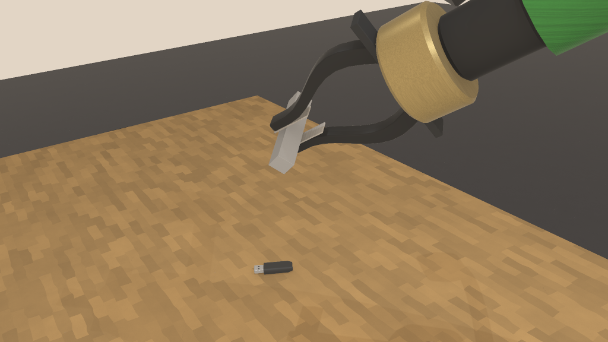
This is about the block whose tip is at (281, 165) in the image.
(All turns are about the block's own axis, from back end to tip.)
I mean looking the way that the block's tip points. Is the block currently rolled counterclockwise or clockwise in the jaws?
Clockwise
